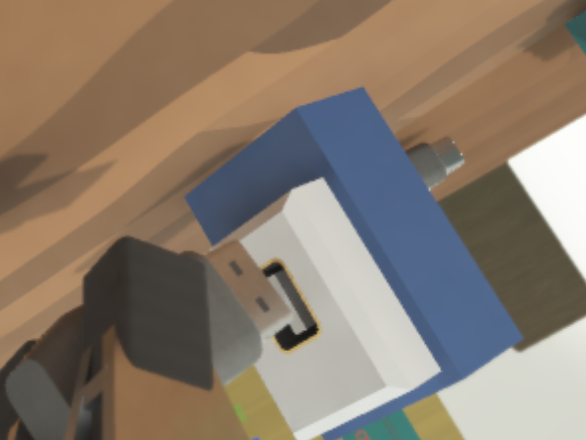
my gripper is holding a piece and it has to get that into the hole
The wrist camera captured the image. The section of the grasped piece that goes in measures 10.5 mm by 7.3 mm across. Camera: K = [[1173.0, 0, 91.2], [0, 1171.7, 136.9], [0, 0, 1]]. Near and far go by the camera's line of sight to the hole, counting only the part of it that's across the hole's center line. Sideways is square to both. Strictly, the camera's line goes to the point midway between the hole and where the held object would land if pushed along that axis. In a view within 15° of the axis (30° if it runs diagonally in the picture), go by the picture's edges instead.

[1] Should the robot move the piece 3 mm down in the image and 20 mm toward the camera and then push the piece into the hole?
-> No. That move goes the wrong way. Tilt the piece's rear end 4° up in the image, pivoting on its leading end. Roll it 5° clockwise, as seen from its rear end. Shift the piece 3 mm down in the image and 20 mm away from the camera. Then push it straight in.
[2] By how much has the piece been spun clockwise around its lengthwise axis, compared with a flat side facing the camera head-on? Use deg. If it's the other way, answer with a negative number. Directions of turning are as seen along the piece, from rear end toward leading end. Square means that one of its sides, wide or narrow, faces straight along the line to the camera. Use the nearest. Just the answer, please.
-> -7
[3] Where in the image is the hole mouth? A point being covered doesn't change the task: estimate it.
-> [281, 306]
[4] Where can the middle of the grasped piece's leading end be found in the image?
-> [247, 292]
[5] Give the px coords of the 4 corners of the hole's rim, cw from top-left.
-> [243, 282], [278, 258], [321, 331], [284, 353]
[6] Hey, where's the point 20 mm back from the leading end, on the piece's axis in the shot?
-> [124, 365]
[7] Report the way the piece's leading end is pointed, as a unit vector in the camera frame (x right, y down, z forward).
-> [0.68, -0.26, 0.68]
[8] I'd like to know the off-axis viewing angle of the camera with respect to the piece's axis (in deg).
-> 43°
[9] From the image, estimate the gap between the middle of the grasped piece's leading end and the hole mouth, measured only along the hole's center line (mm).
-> 26 mm
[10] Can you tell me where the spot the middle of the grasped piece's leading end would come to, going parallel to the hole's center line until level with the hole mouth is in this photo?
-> [380, 230]
